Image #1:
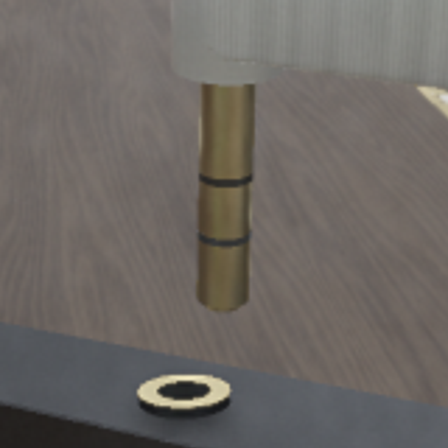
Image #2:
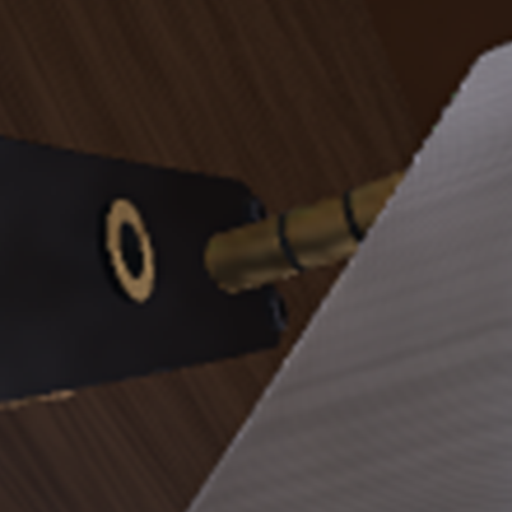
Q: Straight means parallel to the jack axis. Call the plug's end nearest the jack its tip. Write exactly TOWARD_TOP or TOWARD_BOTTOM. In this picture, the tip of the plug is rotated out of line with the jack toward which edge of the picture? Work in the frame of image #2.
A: TOWARD_BOTTOM

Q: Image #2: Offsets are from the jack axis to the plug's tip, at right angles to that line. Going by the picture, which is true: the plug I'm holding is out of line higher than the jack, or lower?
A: lower

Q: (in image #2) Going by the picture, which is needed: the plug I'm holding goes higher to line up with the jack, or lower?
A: higher

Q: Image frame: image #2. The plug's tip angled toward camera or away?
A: away

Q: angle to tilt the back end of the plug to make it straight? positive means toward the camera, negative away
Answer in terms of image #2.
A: -6°

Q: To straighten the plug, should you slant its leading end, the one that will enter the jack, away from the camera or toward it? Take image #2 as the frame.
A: toward

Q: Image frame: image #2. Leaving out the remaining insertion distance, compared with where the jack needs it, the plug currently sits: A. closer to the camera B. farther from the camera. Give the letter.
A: A

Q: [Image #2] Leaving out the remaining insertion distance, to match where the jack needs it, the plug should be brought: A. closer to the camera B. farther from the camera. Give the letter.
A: B

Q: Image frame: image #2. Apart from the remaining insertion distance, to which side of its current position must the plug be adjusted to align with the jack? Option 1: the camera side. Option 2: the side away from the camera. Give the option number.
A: 2
